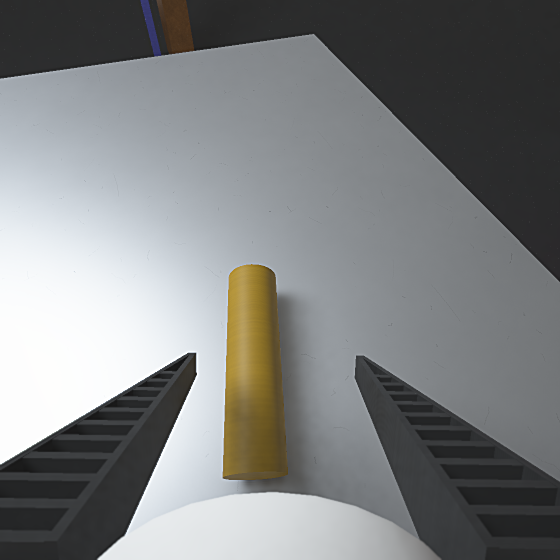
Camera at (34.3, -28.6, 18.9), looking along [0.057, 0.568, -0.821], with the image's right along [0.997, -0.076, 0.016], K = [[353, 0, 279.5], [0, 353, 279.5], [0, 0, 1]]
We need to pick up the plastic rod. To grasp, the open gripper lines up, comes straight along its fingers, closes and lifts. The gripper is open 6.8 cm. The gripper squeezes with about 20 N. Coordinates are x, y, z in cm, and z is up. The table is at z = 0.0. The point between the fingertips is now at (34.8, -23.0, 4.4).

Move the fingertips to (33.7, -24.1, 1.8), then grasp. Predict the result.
It's held firmly, and lifts cleanly.

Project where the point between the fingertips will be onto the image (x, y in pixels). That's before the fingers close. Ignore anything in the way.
(253, 410)

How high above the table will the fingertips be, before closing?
1.8 cm

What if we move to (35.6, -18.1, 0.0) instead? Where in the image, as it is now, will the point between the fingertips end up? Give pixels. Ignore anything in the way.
(283, 314)

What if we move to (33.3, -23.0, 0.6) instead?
(245, 395)

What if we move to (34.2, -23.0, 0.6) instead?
(263, 393)

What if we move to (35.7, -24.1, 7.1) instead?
(302, 365)

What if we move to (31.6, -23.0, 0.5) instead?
(212, 398)

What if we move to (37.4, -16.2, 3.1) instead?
(313, 257)

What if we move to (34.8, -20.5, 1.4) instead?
(272, 340)
